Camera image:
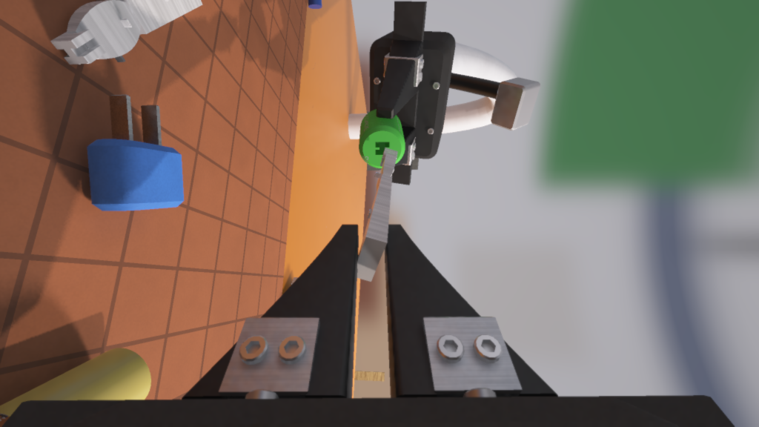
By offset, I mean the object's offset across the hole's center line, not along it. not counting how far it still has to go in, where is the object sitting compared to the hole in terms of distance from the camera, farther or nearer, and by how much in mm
nearer, 1.3 mm
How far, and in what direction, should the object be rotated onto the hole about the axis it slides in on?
14.6 degrees counterclockwise
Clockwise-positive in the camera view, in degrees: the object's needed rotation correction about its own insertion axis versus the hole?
-14.6°
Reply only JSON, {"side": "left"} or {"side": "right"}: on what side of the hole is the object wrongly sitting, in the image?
{"side": "right"}
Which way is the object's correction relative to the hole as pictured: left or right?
Left
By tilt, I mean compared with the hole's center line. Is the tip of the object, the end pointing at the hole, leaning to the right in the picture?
Yes
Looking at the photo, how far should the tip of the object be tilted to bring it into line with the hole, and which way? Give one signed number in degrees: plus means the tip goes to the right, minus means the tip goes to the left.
-7.9°
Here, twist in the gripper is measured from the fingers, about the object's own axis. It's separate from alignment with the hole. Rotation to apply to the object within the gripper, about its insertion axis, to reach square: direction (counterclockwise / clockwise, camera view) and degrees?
counterclockwise, 14.5°
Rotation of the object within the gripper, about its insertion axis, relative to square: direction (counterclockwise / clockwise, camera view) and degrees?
clockwise, 14.5°
